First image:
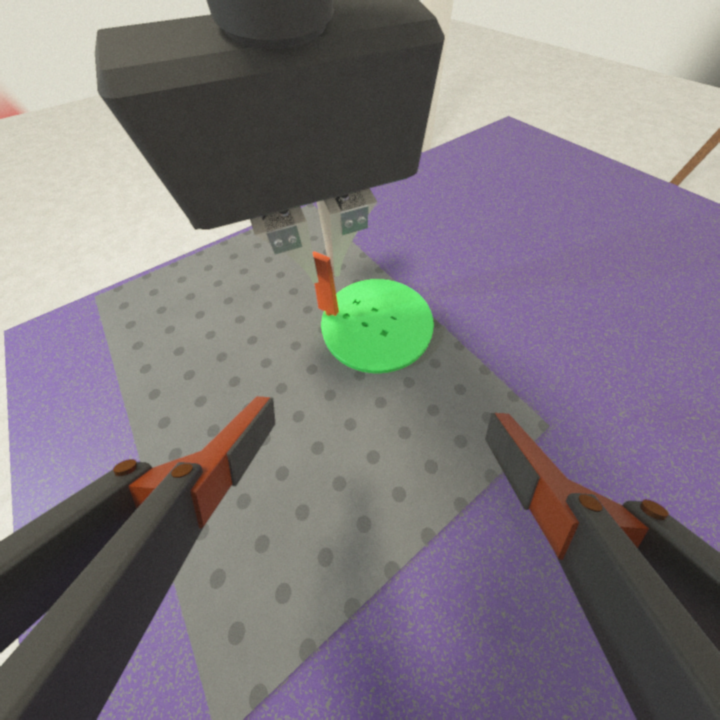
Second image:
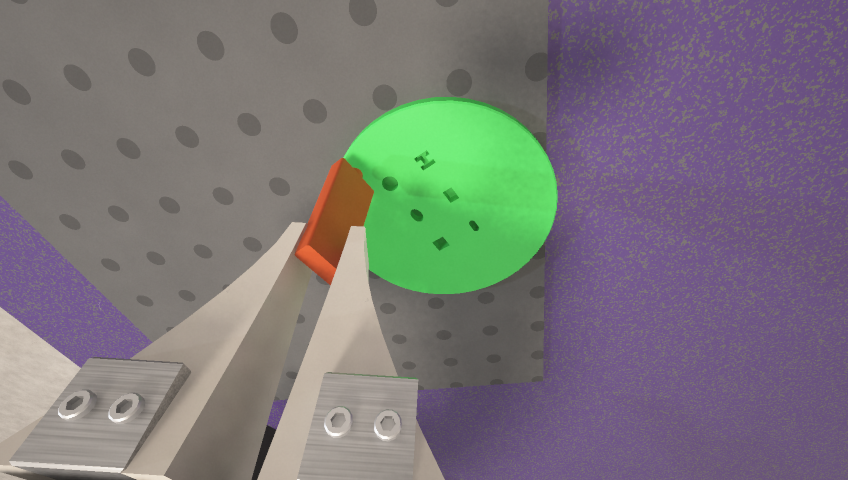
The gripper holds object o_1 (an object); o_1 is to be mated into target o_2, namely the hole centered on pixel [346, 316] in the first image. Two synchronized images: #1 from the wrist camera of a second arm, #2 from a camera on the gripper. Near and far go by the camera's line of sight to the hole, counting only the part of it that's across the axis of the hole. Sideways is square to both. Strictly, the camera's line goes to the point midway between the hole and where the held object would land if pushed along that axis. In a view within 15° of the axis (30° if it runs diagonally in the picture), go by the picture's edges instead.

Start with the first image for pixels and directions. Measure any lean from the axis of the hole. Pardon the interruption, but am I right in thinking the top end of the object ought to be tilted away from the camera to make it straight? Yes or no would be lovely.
No

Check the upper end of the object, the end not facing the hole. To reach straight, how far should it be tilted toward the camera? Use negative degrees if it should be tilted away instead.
2.9°

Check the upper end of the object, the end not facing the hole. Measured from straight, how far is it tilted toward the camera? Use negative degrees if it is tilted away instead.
-2.9°

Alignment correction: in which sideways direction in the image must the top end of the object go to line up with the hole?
Left

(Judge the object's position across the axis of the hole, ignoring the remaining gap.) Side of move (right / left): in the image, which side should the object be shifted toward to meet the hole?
Right
